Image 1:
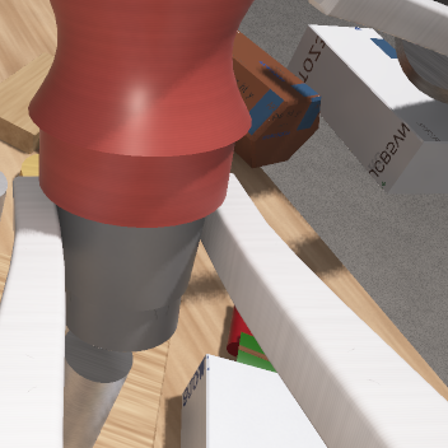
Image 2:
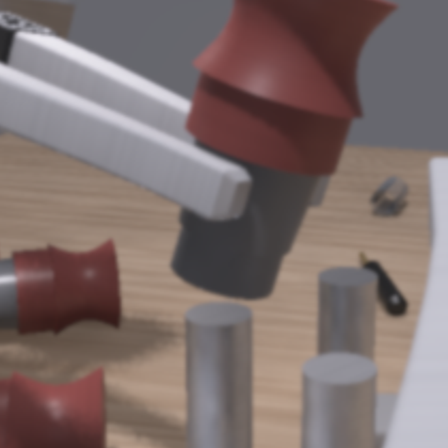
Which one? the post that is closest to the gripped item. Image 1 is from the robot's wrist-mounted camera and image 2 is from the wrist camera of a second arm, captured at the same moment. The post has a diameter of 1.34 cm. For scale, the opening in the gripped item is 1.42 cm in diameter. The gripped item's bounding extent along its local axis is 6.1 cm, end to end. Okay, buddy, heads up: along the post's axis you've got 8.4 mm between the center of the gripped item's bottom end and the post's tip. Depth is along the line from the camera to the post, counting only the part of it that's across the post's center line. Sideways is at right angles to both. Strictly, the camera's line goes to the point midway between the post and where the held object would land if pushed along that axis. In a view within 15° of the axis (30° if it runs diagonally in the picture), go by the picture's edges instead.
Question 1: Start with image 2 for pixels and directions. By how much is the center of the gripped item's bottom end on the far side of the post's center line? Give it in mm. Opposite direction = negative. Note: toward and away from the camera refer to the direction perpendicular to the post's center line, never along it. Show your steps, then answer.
Image 2: leading end at [221, 278], post at [218, 313]
Image 1: leading end at [119, 314], post at [97, 351]
Let g be the gap along the axis, d the offset away from image 2's camera, and s the offset to the right in image 2
s ≈ 0.6 mm
In image 2 it looks 6.8 mm out along the axis: 0.93 g + 0.36 d = 6.8
In image 1 it looks 7.6 mm out along the axis: 0.63 g - 0.67 d + 0.39 s = 7.6
Solving: g = 8.5 mm, d = -3.0 mm
Final answer: -3.0
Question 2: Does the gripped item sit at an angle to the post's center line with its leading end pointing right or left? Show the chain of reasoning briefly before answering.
Leading end at [221, 278]
50 mm back along its center line: [296, 34]
If it were straight, that would be at [220, 21]
The difference has a component of 76.3 px right
At about 5.45 px/mm, that's 76.3 / 5.45 = 14.0 mm
Its top leans asin(14.0 / 50) = 16° that way, so its leading end points left
Final answer: left
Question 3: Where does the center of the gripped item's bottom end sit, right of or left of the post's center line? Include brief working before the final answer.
Leading end at [221, 278], post at [218, 313]
Gap along the axis ≈ 8.4 mm
Pushed straight on, it lands at [222, 318]
Its miss has a component of 3.2 px right
Scale that way ≈ 5.09 px/mm
Offset = 3.2 / 5.09 = 0.6 mm
Final answer: right
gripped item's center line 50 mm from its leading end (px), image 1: [143, 41]
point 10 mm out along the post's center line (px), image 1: [111, 318]
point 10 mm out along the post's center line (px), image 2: [218, 266]
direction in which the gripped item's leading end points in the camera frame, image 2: [-0.32, 0.93, 0.20]
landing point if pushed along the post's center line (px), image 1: [107, 342]
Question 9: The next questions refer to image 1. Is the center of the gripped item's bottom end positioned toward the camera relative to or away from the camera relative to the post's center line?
away
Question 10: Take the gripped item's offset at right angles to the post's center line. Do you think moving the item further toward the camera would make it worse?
No
